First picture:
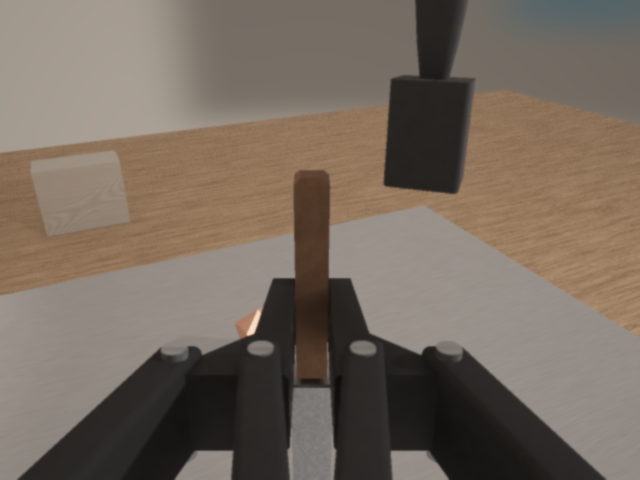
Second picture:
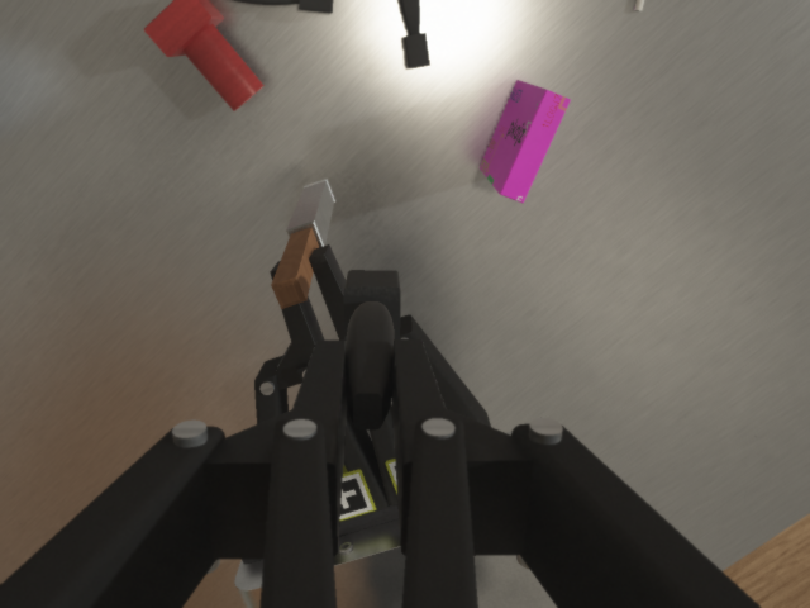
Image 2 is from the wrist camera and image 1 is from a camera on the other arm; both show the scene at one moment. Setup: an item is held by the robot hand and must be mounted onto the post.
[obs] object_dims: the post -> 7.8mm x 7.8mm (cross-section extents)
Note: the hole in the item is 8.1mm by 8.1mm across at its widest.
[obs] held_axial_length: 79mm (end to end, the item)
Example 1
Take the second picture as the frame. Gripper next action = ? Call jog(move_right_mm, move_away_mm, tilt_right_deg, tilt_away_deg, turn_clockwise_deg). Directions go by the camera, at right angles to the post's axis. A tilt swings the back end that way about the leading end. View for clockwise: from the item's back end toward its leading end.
jog(-23.7, 4.2, 2, 6, -19)
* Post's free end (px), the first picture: (311, 173)
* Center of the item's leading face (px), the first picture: (424, 182)
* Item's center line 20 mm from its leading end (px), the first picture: (434, 79)
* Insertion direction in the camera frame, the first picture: [0.00, 0.89, 0.45]
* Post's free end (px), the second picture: (288, 294)
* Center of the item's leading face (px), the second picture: (373, 294)
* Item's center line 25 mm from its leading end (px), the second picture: (371, 319)
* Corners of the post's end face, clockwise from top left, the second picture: (276, 289), (293, 283), (300, 299), (283, 305)
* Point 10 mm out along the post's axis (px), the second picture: (284, 308)
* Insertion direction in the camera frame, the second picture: [-0.03, -0.36, 0.93]
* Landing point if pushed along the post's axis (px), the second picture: (373, 293)
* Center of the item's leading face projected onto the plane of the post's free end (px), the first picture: (423, 186)
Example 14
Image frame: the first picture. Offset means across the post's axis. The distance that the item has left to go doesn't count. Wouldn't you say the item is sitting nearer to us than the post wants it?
Yes
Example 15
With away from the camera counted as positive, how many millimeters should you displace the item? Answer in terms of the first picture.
5 mm
